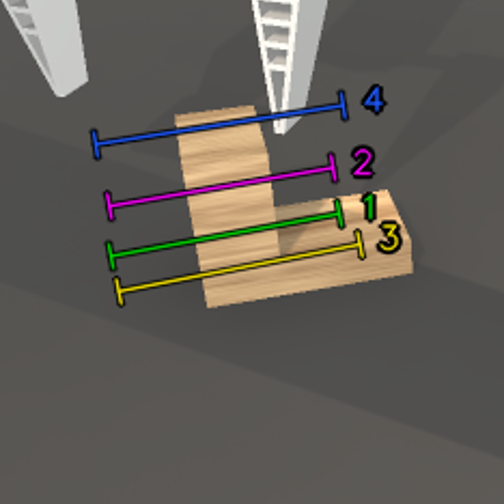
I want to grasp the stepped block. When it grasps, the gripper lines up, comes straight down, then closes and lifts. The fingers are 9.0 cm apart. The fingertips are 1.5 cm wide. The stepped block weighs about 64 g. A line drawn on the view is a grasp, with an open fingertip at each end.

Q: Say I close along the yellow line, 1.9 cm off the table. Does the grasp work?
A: Yes.
